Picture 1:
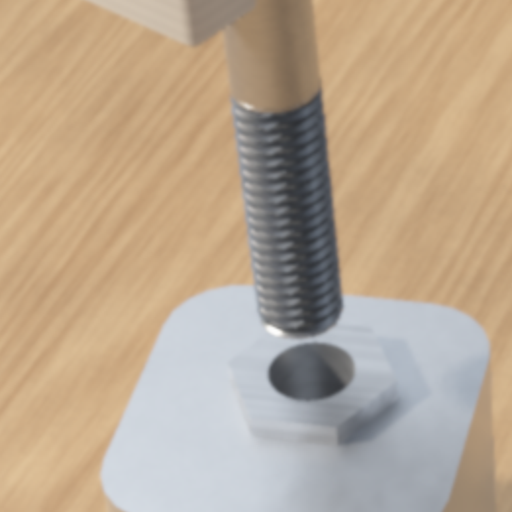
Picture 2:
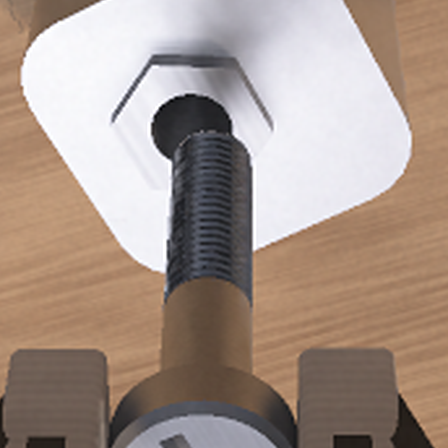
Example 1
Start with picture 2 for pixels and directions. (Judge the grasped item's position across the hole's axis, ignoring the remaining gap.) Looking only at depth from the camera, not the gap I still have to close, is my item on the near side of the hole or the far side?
It's on the near side.
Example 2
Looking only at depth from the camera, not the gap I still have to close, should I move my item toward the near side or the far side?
Toward the far side.
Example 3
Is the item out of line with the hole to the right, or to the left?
right
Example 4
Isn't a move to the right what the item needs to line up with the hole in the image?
No
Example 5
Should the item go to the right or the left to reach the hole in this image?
The left
